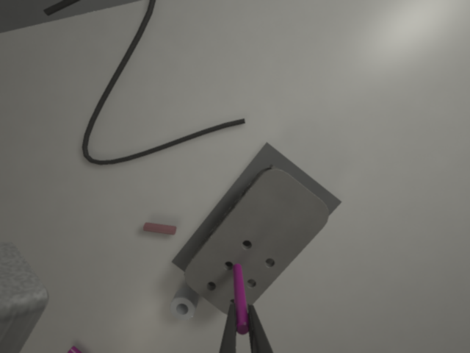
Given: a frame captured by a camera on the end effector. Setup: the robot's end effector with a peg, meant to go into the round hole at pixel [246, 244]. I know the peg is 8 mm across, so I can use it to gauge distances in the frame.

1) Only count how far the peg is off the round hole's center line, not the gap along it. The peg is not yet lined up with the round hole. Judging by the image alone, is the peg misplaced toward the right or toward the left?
Toward the left

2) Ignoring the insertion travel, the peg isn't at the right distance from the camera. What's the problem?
It's too far from the camera.

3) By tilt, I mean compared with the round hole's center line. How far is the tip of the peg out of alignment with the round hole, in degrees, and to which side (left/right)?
5 degrees, left

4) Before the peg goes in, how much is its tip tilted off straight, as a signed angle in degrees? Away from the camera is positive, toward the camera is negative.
+2°

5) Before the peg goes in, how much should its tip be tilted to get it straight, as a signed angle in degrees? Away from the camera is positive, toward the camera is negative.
-2°
